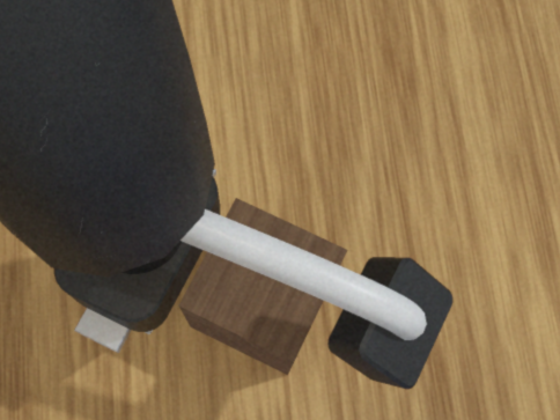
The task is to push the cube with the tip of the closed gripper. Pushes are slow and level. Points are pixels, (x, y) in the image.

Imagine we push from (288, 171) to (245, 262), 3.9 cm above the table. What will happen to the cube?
It slides, and turns counterclockwise by about 10° (seen from above).

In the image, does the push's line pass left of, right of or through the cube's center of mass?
Left of it

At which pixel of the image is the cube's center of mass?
(263, 291)
